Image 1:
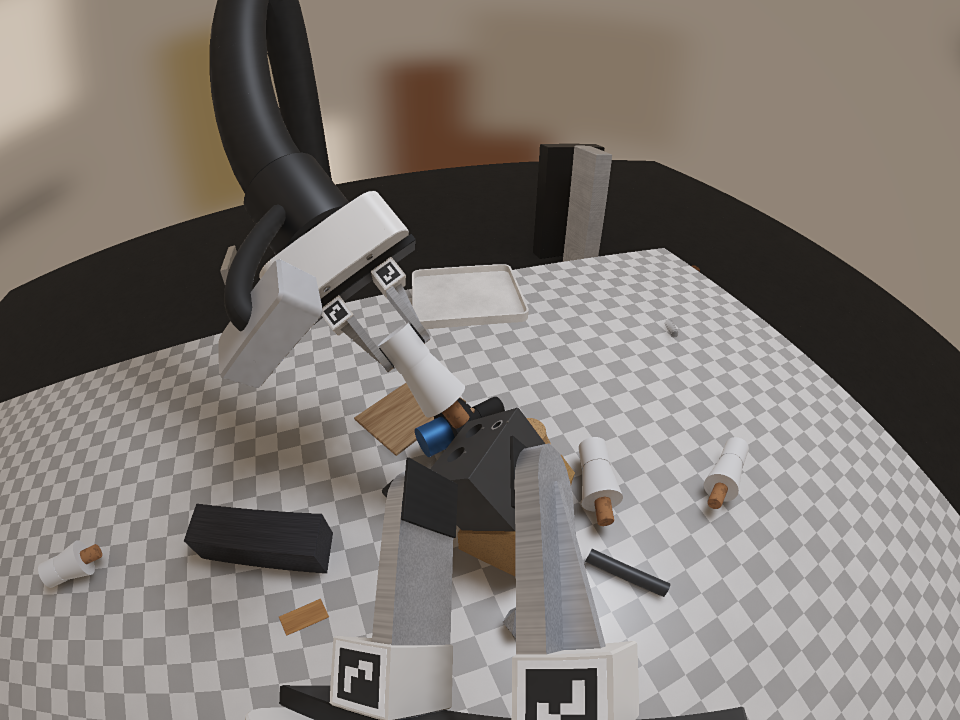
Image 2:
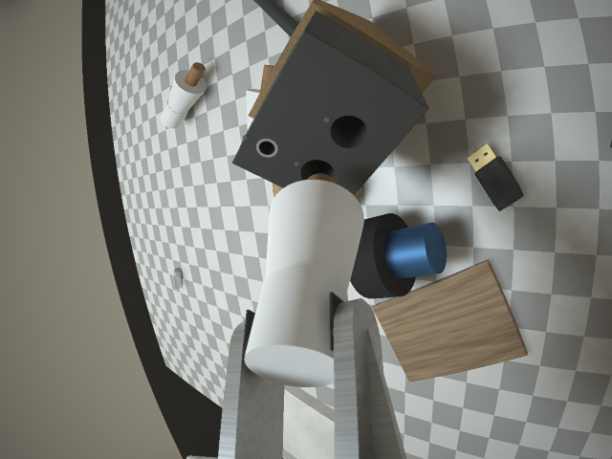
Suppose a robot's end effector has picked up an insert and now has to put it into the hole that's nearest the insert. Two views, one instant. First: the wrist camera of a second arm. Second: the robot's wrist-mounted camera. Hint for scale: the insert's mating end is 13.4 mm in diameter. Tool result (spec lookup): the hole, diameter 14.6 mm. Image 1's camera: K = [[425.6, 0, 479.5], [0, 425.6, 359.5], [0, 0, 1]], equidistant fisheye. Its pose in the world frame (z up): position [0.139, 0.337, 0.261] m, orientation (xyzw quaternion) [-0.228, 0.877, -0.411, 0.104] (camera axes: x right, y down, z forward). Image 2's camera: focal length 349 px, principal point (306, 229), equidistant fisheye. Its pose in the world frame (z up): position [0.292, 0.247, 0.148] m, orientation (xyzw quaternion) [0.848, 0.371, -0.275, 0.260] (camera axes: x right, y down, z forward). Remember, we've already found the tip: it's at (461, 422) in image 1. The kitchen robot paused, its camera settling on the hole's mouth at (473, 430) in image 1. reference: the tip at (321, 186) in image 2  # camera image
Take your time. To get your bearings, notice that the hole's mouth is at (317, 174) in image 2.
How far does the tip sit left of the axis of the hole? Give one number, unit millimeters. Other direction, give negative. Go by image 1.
2.6
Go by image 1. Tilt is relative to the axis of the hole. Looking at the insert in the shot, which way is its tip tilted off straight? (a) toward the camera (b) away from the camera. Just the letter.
b
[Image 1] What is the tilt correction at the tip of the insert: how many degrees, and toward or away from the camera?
2° toward the camera
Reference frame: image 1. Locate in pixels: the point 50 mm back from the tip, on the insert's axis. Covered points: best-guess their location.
(417, 366)
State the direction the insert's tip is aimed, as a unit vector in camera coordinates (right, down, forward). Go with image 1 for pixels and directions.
[0.57, 0.78, 0.26]
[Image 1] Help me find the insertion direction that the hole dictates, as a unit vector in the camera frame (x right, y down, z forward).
[0.59, 0.78, 0.22]
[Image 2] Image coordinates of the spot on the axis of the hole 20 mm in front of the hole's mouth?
(313, 204)
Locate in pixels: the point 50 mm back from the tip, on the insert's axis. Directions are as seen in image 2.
(306, 285)
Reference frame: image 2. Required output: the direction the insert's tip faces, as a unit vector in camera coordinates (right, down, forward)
[0.12, -0.67, 0.73]
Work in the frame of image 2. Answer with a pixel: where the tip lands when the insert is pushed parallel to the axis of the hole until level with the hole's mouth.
(322, 171)
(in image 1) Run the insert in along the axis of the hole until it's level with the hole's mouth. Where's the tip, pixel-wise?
(470, 433)
